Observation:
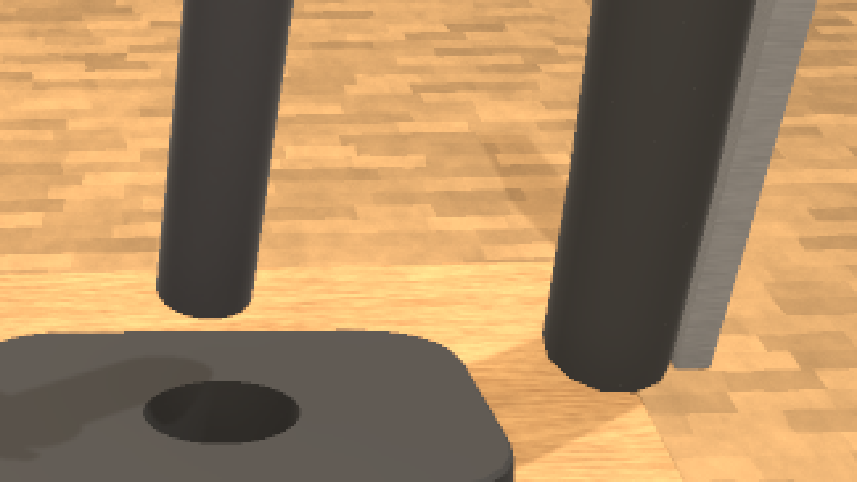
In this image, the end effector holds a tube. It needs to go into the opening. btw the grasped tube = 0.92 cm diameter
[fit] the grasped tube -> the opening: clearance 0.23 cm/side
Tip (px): (204, 289)
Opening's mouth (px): (221, 410)
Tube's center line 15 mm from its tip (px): (220, 151)
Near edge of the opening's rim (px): (222, 444)
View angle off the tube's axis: 55°
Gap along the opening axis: 8 mm
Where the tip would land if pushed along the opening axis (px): (205, 371)
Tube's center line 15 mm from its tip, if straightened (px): (202, 133)
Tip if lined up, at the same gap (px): (221, 322)
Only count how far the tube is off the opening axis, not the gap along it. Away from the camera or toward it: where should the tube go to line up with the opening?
Toward it
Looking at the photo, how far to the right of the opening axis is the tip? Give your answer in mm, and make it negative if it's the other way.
-1
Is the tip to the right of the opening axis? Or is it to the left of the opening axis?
Left
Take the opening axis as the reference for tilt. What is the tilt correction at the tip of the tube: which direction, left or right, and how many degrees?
Right, 6°
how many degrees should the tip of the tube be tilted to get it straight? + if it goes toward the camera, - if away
+18°
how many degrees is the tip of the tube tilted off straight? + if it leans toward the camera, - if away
-18°
